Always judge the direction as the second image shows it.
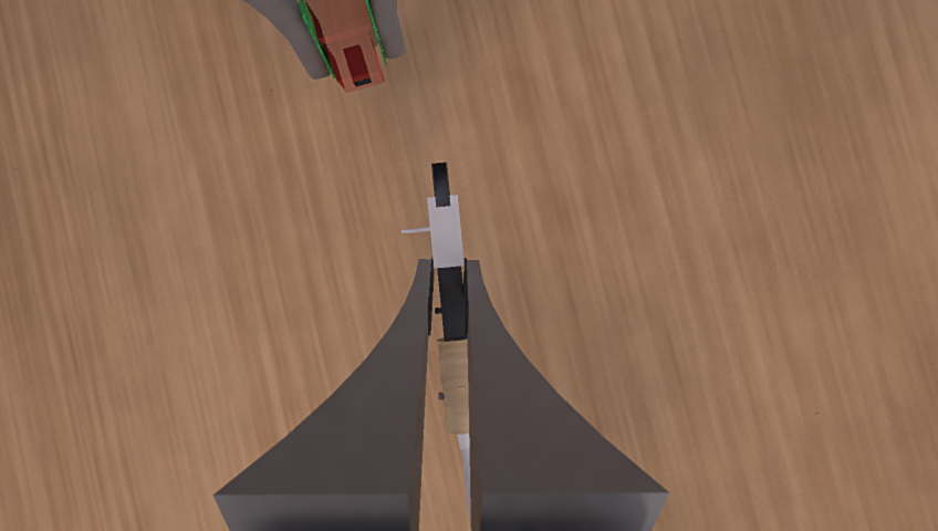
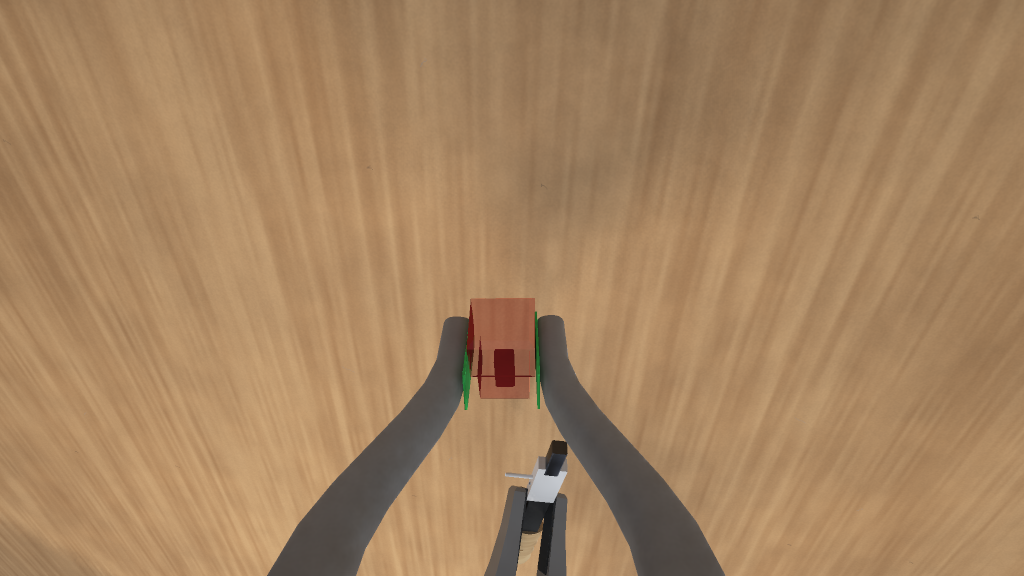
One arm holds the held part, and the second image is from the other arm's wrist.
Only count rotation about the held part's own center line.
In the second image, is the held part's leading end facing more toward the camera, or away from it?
Toward

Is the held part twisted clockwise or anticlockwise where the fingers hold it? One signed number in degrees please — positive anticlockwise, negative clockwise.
0.0
